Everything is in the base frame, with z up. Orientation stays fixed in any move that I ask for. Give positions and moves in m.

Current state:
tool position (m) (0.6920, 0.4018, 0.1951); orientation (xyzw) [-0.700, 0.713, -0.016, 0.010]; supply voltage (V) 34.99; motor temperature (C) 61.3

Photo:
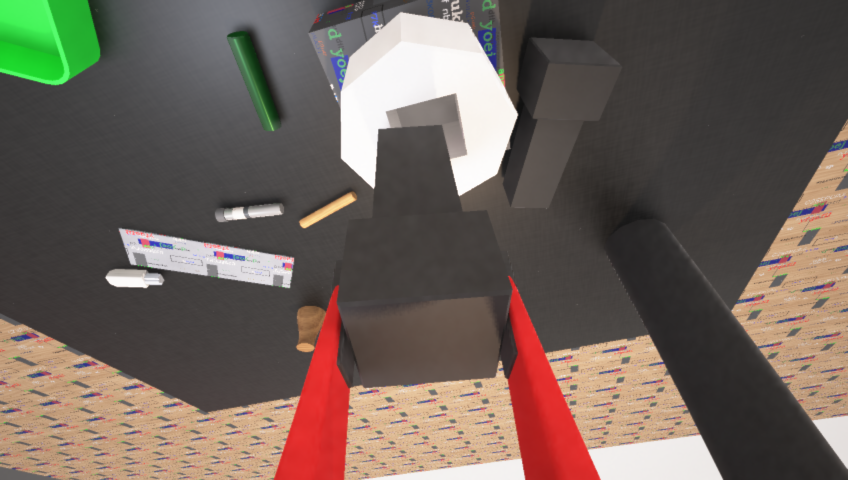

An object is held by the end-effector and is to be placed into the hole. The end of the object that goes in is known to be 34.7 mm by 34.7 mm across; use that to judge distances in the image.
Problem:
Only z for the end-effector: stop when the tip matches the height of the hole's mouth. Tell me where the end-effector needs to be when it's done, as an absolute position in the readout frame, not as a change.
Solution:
(0.6920, 0.4018, 0.1877)
